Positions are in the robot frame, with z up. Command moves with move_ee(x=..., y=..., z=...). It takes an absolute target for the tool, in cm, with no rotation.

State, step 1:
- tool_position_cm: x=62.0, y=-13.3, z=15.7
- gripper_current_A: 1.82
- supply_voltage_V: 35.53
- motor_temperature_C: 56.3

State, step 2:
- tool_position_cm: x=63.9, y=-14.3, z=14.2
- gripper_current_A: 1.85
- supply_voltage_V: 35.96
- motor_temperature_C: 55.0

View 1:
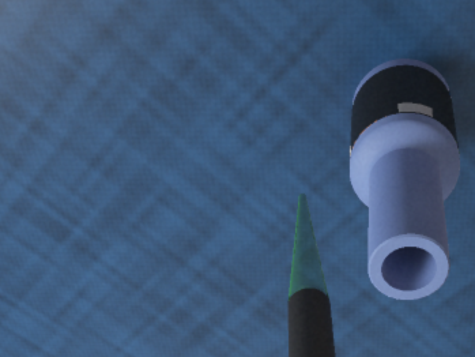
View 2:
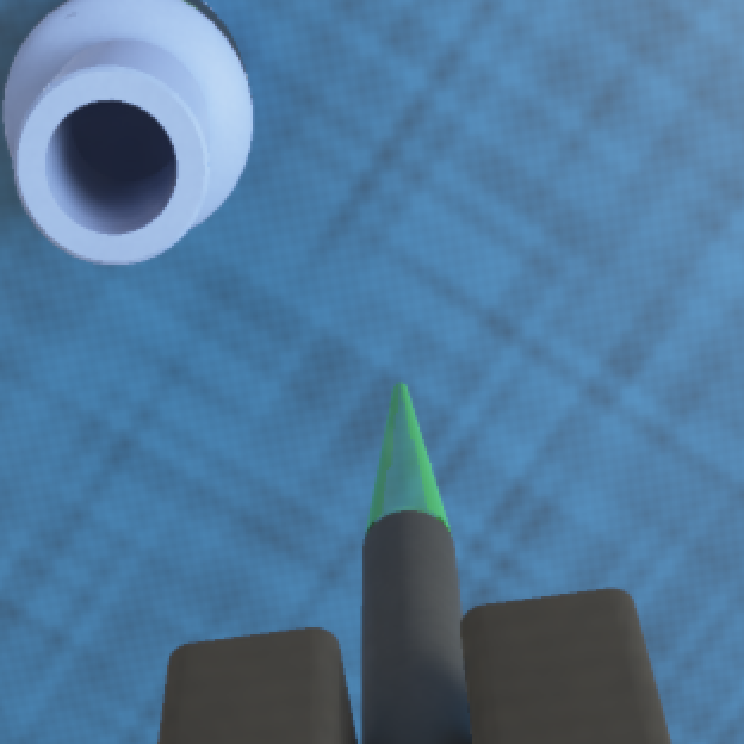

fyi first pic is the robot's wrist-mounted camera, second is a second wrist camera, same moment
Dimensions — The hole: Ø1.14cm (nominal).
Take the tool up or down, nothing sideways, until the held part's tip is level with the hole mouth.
move_ee(x=63.9, y=-14.3, z=13.4)

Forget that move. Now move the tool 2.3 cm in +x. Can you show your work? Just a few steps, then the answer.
Now at x=63.9, y=-14.3, z=14.2
Move by x=2.3, y=0.0, z=0.0
x: 63.9 + 2.3 = 66.2
y: -14.3 + 0.0 = -14.3
z: 14.2 + 0.0 = 14.2
Answer: move_ee(x=66.2, y=-14.3, z=14.2)
